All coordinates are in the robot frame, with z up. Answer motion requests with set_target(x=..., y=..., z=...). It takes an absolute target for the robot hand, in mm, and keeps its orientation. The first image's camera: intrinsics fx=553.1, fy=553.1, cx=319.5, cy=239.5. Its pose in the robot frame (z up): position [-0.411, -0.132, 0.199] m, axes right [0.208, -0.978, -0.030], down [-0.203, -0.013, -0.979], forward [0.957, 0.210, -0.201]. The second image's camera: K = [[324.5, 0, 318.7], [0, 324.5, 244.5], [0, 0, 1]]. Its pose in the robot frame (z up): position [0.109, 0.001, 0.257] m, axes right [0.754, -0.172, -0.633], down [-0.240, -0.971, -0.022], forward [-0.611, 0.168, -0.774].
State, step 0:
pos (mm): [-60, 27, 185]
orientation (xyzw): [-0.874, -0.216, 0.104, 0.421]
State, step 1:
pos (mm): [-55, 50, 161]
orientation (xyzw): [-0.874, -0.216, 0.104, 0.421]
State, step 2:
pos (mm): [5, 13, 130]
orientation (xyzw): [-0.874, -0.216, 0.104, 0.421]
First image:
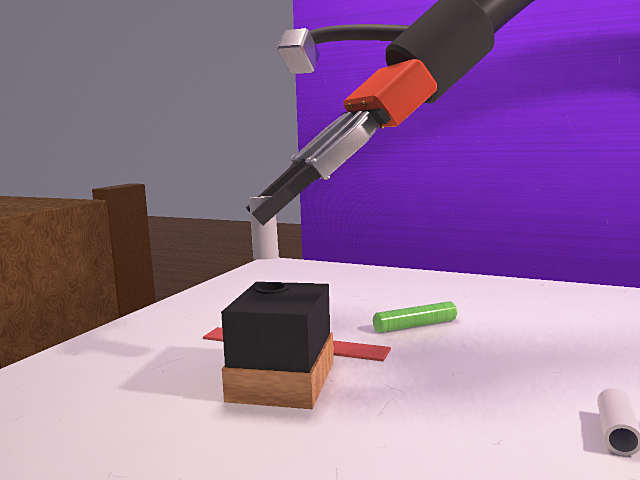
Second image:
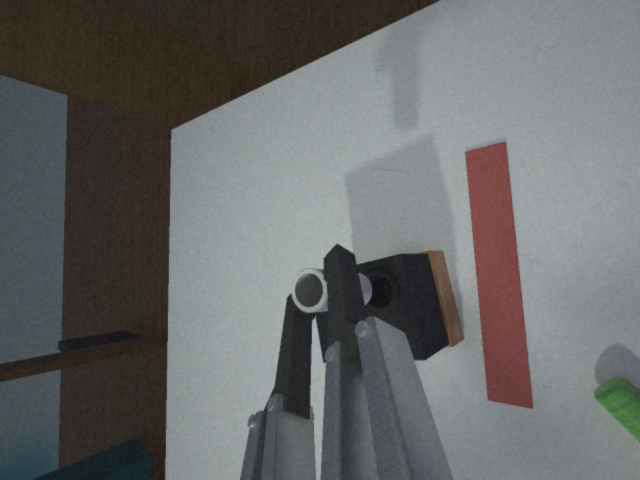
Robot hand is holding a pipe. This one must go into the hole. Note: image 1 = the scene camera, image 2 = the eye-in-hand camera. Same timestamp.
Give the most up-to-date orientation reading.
[-0.874, -0.216, 0.104, 0.421]
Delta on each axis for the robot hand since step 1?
[60, -37, -31]
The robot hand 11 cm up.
set_target(x=5, y=13, z=240)
